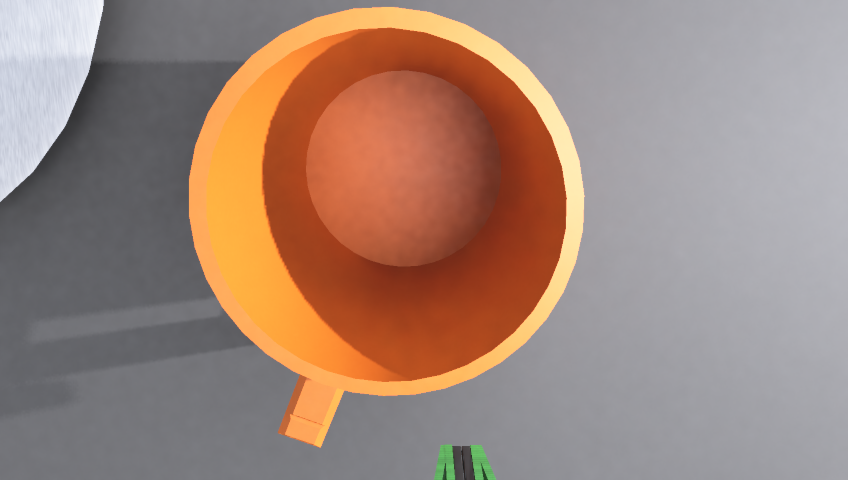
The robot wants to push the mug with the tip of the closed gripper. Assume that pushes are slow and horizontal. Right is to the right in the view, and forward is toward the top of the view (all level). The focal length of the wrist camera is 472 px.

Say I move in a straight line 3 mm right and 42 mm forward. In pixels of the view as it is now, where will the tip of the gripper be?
(476, 304)

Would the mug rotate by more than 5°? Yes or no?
Yes

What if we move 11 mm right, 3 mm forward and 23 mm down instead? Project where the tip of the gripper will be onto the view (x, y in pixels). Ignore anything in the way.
(491, 398)

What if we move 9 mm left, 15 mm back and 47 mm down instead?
(423, 402)
